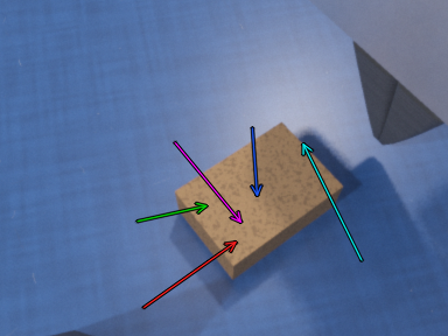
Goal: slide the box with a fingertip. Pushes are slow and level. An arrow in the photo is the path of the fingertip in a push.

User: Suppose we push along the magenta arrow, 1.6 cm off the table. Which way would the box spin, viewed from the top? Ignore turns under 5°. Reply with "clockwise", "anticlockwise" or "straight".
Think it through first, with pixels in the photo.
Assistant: The push goes from (175, 142) to (240, 221).
In the photo, it goes mostly down.
The center of mass is at (257, 198).
The push's line passes left of the center of mass.
Pushing down, left of the center of mass, turns it counterclockwise.
Answer: anticlockwise
